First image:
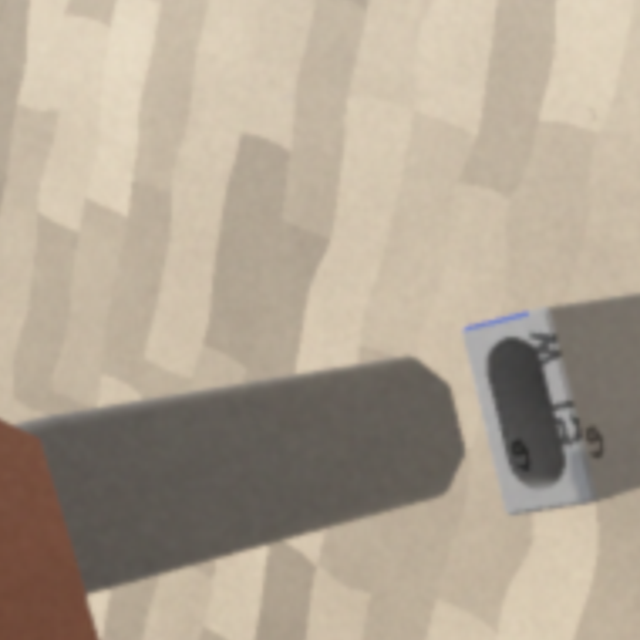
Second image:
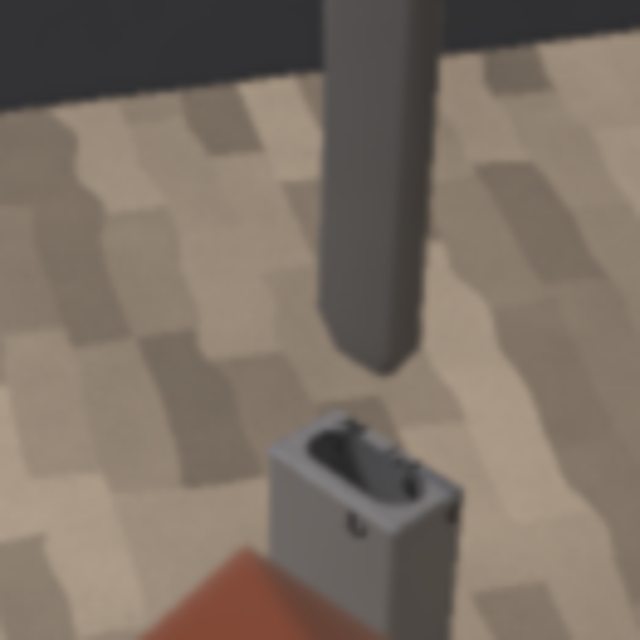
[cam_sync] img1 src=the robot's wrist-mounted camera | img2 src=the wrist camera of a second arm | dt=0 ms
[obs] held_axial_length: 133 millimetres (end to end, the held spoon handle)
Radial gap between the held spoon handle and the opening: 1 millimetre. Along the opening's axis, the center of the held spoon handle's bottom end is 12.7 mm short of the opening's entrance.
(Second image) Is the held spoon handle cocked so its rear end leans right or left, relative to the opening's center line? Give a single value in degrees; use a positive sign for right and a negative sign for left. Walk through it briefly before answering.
Leading end at (366, 358)
30 mm back along its center line: (380, 76)
If it were straight, that would be at (380, 77)
The difference has a component of 0.1 px left
At about 11.54 px/mm, that's 0.1 / 11.54 = 0.0 mm
Its rear end leans asin(0.0 / 30) = 0° that way
=> 0
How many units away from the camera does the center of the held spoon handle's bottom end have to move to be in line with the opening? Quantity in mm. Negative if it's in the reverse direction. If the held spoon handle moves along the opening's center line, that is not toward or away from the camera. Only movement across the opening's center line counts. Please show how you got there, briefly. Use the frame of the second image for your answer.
The second image: leading end at (366, 358), opening at (365, 467)
The first image: leading end at (446, 420), opening at (525, 412)
Let g be the gap along the axis, d the offset away from the second image's camera, and s the offset to the right in the second image
s ≈ -0.5 mm
In the second image it looks 10.3 mm out along the axis: 0.78 g + 0.62 d = 10.3
In the first image it looks 6.7 mm out along the axis: 0.54 g - 0.63 d - 0.56 s = 6.7
Solving: g = 12.7 mm, d = 0.7 mm
=> -0.7
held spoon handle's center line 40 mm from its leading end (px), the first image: (123, 492)
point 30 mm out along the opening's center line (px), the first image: (324, 459)
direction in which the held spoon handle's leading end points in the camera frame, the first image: [0.70, -0.02, 0.71]
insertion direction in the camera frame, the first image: [0.70, -0.02, 0.71]
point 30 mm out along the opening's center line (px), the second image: (379, 207)
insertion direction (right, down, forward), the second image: [0.03, 0.71, 0.70]
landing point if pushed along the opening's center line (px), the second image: (360, 462)
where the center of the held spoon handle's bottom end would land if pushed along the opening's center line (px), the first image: (524, 403)
